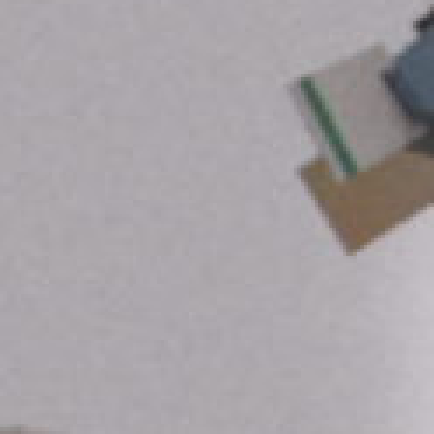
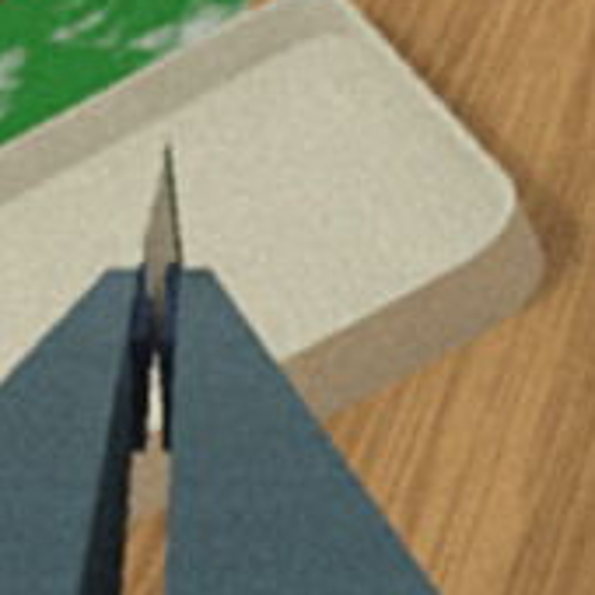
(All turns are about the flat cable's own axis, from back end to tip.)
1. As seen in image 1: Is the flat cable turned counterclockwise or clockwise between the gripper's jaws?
Clockwise

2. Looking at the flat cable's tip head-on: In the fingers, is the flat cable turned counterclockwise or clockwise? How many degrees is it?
6.0° clockwise
